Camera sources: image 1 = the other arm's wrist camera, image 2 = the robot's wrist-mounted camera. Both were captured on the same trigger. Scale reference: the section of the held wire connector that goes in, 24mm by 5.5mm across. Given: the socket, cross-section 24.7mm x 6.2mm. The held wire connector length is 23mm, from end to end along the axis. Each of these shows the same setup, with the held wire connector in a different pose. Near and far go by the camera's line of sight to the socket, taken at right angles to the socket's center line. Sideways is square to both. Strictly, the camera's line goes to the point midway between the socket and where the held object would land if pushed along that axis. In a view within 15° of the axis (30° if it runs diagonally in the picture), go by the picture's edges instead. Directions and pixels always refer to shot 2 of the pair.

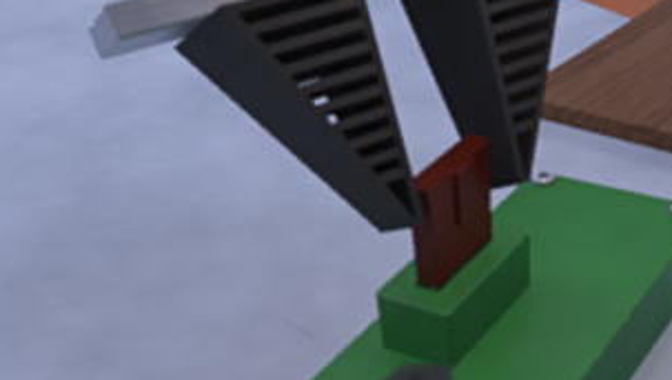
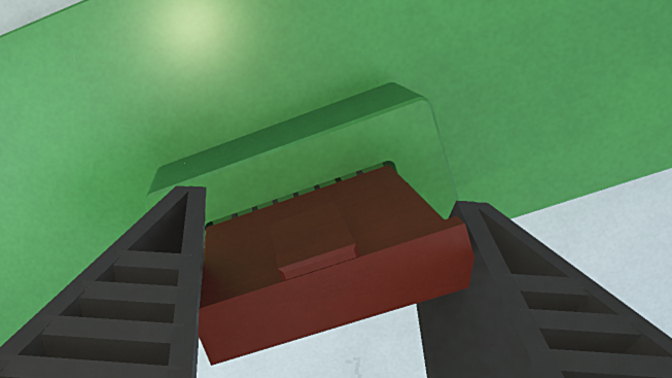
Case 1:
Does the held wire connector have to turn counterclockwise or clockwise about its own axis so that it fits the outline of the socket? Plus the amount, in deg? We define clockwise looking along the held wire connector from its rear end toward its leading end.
0°
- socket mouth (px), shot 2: [303, 214]
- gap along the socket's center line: 1 mm

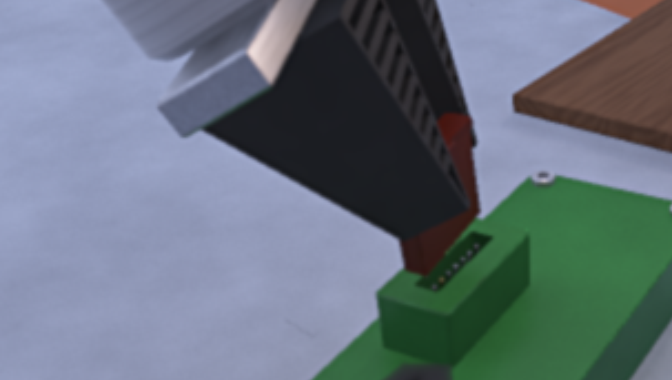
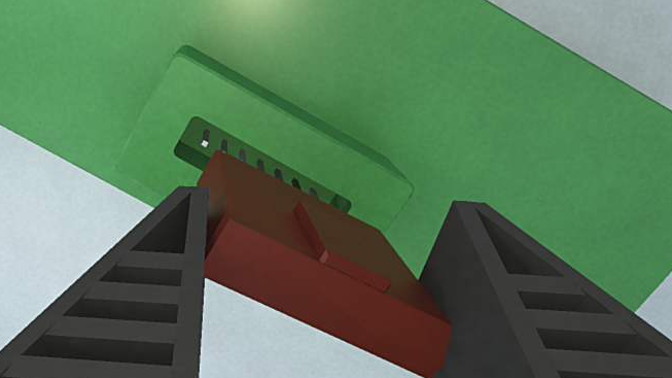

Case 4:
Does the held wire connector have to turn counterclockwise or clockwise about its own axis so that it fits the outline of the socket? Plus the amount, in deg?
clockwise, 1°

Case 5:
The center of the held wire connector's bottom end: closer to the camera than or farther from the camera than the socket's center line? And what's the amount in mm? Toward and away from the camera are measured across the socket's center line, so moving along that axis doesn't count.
farther, 3 mm
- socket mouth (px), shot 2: [262, 178]
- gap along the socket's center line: 7 mm

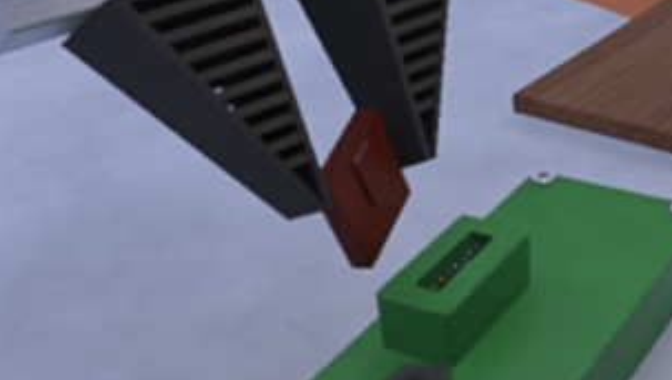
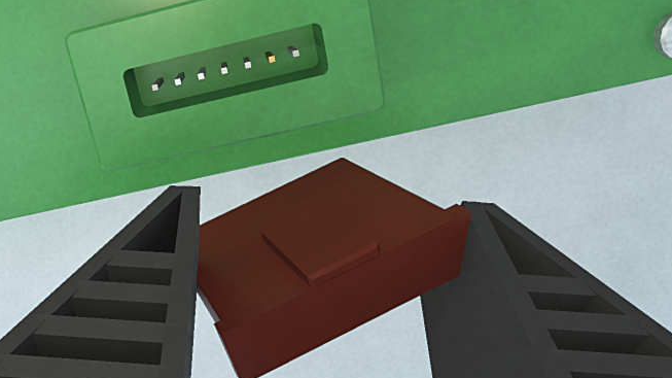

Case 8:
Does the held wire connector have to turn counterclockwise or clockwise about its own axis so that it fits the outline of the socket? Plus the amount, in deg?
clockwise, 8°

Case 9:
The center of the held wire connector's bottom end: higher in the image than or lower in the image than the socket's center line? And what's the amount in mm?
lower, 17 mm
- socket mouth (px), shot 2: [224, 72]
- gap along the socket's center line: 4 mm
